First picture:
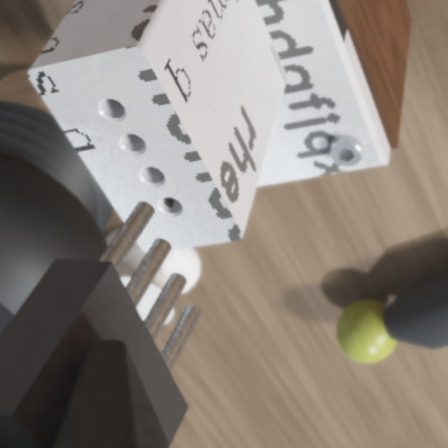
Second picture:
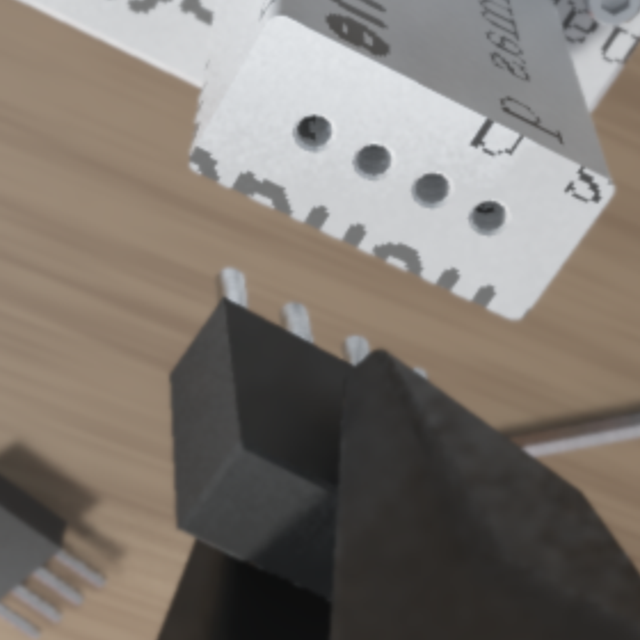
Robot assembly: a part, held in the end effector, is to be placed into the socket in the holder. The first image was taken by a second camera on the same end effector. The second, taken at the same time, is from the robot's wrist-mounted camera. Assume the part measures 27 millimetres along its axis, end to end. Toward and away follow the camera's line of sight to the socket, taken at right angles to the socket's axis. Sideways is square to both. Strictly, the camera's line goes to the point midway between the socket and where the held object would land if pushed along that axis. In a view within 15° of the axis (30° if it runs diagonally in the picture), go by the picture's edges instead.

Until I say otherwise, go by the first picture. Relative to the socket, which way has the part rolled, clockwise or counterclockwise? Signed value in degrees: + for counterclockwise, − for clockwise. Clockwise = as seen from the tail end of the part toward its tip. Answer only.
-5
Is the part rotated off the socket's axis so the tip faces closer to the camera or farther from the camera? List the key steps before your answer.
If it were straight, the part would be seen about 50° from end-on
It's seen about 54° from end-on
Its tail end leans 54 - 50 = 4° farther from the camera, so its tip points closer to the camera
Final answer: Closer
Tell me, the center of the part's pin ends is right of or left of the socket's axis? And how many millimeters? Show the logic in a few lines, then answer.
Tip at (170, 262), socket at (142, 160)
Gap along the axis ≈ 14.6 mm
Pushed straight in, it lands at (203, 172)
Its miss has a component of 60.4 px right
Scale that way ≈ 8.64 px/mm
Offset = 60.4 / 8.64 = 7.0 mm
Final answer: Right, 7.0 mm
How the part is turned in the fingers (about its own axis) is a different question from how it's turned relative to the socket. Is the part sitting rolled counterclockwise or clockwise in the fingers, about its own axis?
Counterclockwise
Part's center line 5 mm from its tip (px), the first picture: (150, 296)
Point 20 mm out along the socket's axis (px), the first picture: (86, 288)
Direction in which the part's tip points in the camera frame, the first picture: [0.27, -0.66, 0.71]
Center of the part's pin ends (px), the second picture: (324, 332)
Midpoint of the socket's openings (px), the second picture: (403, 175)
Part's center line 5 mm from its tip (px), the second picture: (332, 368)
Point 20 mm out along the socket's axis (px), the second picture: (415, 326)
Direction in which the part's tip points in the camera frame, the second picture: [-0.16, -0.36, 0.92]
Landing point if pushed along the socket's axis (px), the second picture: (325, 223)
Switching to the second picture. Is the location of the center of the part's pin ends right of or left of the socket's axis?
Left
